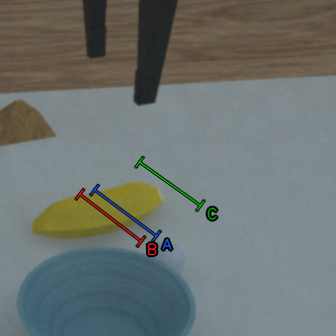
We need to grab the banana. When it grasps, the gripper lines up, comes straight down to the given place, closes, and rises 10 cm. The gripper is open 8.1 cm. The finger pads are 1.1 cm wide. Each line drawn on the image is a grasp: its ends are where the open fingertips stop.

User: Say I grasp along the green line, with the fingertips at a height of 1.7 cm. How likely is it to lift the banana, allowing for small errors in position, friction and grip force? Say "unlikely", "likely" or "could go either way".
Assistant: unlikely
